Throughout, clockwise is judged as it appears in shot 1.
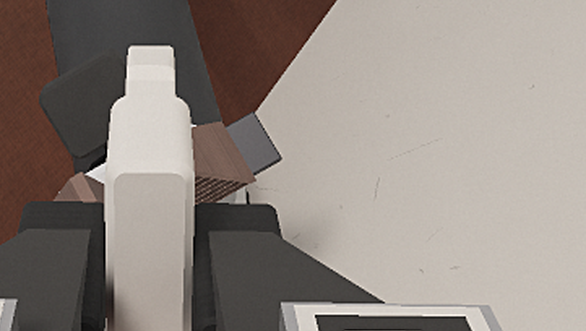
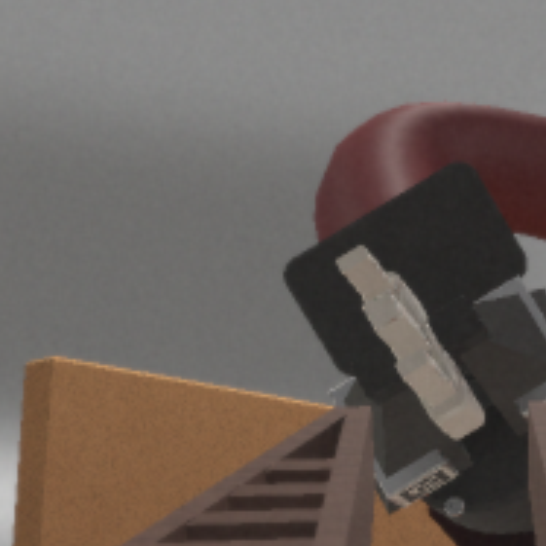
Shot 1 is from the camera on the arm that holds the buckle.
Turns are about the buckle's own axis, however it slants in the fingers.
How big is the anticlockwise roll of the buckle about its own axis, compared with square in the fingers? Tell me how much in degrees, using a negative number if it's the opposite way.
0
